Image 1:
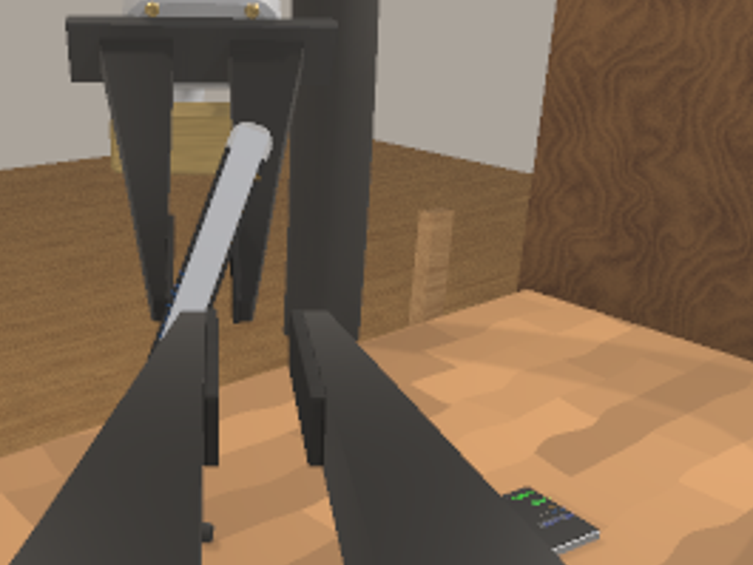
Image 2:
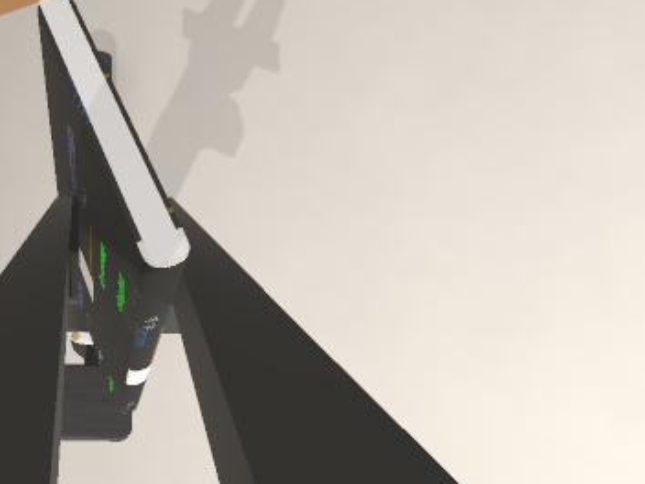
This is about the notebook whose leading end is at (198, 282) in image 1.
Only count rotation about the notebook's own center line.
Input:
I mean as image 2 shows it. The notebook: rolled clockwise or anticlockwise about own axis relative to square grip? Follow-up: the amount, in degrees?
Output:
20 degrees anticlockwise
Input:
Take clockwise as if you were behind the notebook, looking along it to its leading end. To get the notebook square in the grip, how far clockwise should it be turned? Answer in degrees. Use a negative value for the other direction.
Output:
20
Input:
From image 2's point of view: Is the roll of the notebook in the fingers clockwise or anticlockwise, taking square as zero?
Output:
Anticlockwise
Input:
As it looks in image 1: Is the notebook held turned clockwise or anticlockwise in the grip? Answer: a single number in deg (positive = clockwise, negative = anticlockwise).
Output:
20
